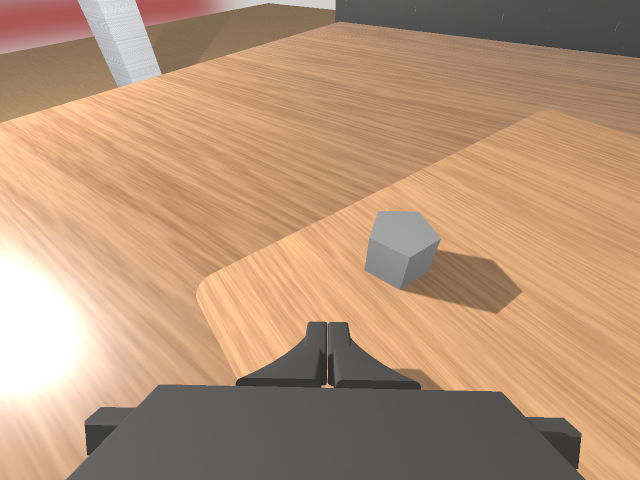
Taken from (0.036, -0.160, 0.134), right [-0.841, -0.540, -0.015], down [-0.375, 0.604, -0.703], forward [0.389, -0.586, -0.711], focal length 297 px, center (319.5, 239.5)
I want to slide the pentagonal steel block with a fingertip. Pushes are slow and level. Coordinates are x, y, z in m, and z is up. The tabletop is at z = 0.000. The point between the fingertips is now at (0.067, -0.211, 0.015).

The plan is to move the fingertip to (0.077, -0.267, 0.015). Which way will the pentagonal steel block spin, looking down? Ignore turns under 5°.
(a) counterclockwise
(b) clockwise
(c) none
b
